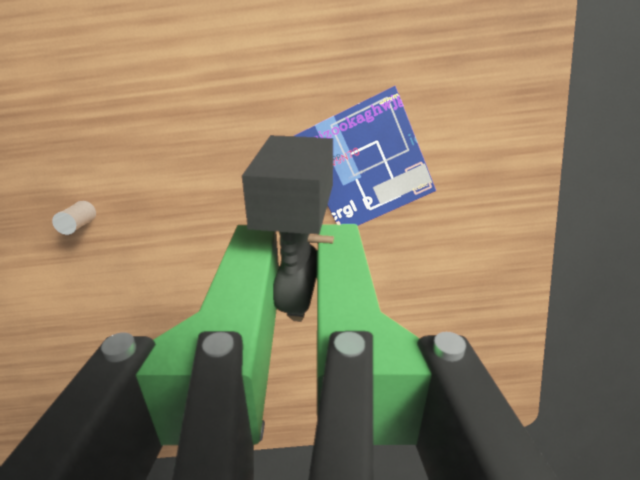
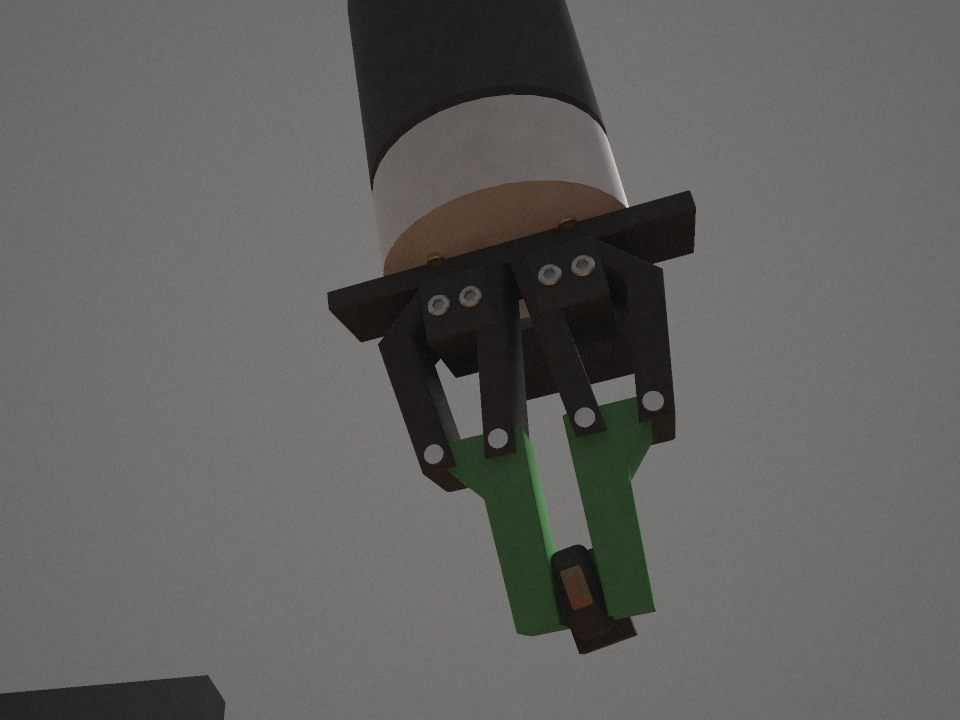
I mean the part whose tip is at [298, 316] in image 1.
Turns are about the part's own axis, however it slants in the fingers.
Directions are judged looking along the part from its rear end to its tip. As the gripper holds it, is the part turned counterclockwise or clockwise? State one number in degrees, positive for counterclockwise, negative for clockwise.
-8

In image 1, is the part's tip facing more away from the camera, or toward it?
Away

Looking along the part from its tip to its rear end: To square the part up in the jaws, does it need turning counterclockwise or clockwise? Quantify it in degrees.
8° clockwise

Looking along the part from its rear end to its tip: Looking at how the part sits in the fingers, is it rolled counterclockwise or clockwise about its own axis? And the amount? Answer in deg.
8° clockwise
